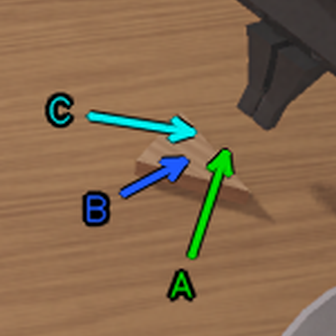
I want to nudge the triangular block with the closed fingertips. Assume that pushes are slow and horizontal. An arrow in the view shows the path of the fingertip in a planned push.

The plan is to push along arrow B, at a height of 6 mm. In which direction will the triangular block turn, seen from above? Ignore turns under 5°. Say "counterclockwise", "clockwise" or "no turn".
clockwise
